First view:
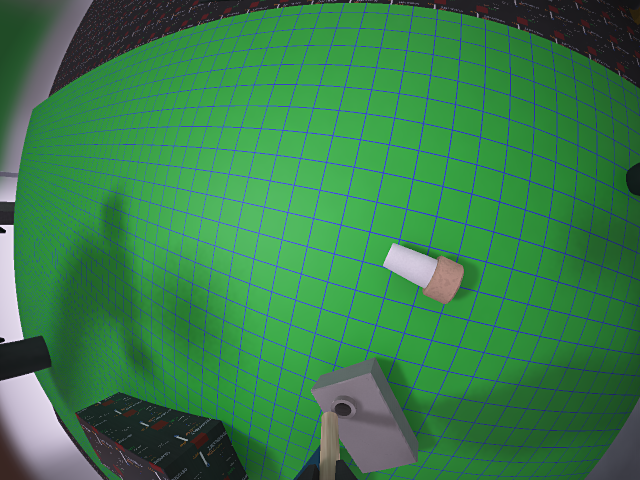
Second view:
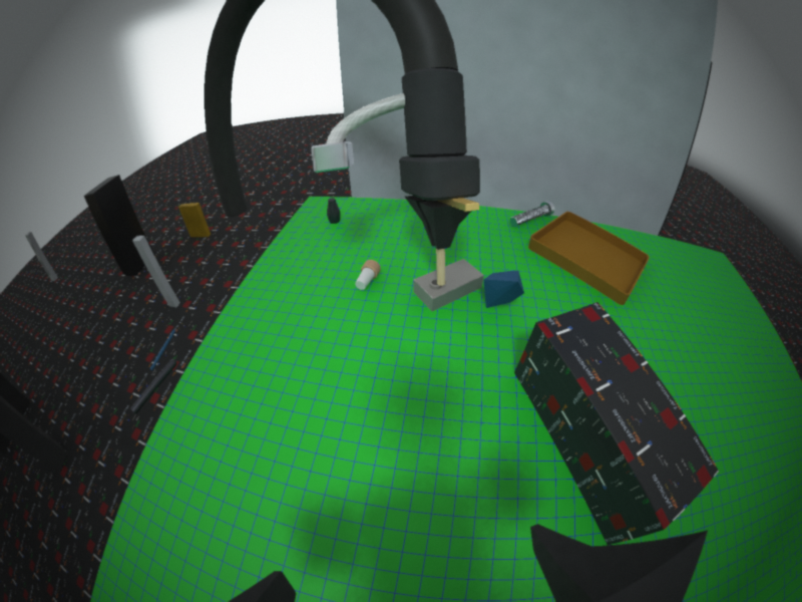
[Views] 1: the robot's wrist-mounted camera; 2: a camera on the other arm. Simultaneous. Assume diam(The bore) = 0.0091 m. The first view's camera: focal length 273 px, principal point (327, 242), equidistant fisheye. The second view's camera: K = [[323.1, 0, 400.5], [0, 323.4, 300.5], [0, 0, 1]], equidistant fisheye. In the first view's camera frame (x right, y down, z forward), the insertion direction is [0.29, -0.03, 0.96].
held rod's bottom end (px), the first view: (329, 417)
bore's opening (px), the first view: (342, 409)
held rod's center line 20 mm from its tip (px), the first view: (329, 441)
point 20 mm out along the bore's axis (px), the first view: (332, 432)
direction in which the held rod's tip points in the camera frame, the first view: [0.01, 0.00, 1.00]
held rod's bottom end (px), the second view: (441, 283)
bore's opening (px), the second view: (435, 282)
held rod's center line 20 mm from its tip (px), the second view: (440, 265)
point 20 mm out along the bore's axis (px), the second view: (436, 267)
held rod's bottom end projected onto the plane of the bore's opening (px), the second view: (441, 286)
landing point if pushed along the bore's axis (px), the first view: (331, 414)
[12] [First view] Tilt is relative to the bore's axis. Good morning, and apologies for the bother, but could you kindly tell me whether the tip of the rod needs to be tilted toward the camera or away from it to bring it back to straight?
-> Toward
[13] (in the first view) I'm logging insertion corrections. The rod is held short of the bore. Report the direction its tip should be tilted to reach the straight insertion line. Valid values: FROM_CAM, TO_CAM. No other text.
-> TO_CAM
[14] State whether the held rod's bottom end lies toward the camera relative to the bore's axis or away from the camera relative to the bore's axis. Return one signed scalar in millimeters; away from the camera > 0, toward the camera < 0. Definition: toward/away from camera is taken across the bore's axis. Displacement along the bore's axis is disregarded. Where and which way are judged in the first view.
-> 6
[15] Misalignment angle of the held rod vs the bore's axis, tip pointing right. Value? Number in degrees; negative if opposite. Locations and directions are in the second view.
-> 5
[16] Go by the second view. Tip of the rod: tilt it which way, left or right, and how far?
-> 5° to the left
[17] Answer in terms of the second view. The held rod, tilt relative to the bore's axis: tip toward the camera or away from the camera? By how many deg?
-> toward, 16°
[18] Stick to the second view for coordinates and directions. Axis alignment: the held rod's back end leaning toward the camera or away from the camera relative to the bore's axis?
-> away
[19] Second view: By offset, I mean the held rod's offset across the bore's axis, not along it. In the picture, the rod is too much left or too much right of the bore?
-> Too much right
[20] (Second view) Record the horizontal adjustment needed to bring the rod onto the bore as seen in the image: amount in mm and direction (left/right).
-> 6 mm left
